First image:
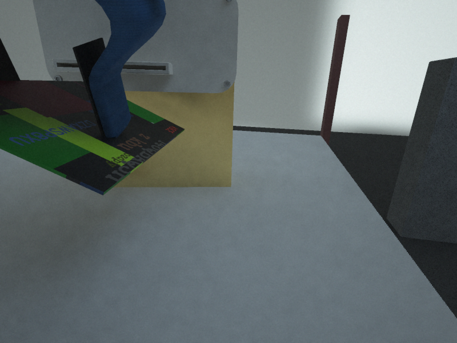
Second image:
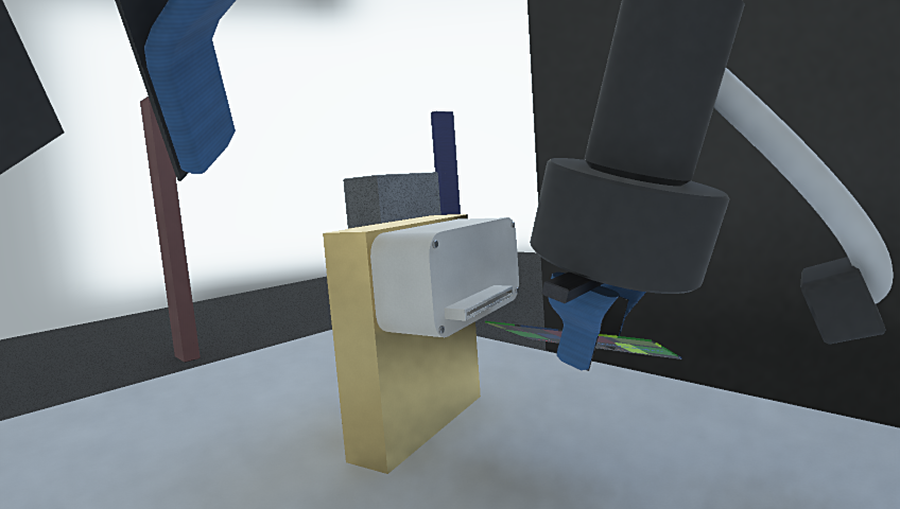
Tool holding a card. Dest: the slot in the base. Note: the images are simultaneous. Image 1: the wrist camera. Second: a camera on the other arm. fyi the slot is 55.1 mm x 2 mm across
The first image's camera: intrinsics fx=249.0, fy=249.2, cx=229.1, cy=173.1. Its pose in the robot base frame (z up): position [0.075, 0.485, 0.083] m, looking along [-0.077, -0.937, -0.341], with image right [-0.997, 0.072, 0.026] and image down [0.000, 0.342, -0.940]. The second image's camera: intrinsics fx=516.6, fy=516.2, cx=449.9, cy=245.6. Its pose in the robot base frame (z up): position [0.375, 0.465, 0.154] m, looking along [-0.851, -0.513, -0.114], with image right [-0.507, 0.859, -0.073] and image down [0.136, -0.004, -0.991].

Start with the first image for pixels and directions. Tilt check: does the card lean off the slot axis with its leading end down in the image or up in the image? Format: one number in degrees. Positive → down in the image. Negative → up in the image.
+1

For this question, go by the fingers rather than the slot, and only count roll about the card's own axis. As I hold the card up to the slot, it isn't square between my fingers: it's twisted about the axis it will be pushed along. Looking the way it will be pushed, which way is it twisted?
Clockwise

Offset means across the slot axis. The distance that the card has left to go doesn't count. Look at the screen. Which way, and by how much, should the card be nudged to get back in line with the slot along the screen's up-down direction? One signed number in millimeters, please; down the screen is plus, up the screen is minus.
-20.6 mm

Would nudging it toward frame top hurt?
No

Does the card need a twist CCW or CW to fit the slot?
It needs a 26° twist CCW.

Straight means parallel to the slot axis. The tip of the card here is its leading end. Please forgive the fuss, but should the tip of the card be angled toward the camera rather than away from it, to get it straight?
No

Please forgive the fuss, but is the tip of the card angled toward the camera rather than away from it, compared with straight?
Yes

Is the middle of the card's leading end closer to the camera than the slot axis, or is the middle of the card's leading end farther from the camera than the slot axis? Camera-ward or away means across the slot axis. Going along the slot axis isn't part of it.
Closer

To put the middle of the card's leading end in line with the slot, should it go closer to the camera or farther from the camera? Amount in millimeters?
Farther, 11.5 mm

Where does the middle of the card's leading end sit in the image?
(138, 106)

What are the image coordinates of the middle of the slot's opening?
(111, 66)

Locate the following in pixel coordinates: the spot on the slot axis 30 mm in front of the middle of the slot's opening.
(84, 62)

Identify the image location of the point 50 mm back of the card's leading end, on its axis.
(83, 118)

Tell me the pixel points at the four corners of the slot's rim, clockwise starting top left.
(56, 62), (164, 66), (164, 70), (57, 66)

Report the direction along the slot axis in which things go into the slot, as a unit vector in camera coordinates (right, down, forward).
[-0.07, -0.34, 0.94]

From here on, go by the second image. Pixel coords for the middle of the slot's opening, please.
(491, 301)

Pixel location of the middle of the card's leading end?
(509, 330)

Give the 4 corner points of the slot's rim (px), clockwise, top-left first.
(467, 312), (511, 289), (511, 293), (467, 316)

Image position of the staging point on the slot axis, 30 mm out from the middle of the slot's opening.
(543, 304)

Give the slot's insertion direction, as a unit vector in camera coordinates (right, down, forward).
[-0.86, 0.00, 0.51]

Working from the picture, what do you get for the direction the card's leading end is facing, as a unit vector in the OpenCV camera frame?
[-0.79, -0.01, 0.61]

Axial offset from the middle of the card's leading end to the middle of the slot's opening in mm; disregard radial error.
4.0 mm

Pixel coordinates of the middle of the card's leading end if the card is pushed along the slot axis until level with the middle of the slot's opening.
(503, 330)

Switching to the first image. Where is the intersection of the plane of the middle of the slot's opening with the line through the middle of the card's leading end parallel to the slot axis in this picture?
(140, 105)

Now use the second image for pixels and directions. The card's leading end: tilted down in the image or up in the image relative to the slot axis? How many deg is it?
Up, 2°

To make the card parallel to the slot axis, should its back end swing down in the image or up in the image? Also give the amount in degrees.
Up, 2°

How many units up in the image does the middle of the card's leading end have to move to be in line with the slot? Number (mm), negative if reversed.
+15.3

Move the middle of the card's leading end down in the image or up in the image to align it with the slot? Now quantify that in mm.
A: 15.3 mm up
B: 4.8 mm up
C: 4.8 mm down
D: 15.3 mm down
A
